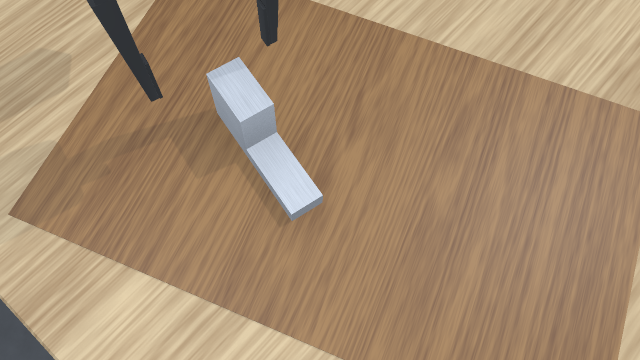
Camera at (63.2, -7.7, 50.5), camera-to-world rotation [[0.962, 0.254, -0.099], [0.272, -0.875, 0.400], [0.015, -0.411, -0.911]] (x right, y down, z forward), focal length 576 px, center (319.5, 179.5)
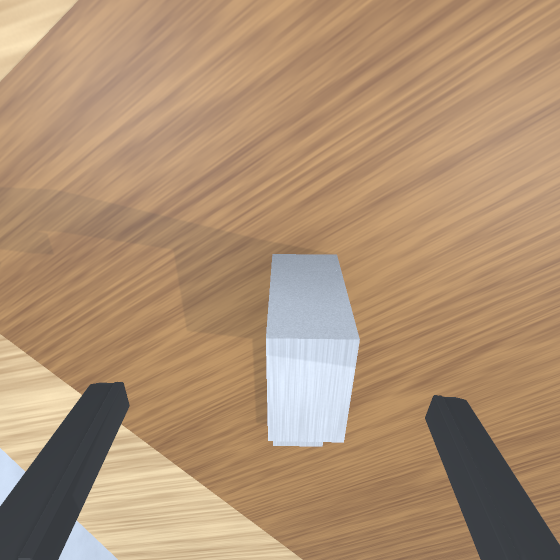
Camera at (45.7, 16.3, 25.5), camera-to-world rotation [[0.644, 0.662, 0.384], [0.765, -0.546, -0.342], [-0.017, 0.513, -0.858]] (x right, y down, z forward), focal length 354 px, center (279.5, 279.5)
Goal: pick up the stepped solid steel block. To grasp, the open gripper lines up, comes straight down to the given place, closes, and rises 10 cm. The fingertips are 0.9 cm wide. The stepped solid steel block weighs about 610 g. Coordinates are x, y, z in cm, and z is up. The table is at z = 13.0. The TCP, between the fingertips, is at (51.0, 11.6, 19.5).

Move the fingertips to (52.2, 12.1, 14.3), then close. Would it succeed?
Yes.

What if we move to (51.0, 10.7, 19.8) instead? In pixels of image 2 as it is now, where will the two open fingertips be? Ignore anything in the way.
(100, 418) and (397, 430)
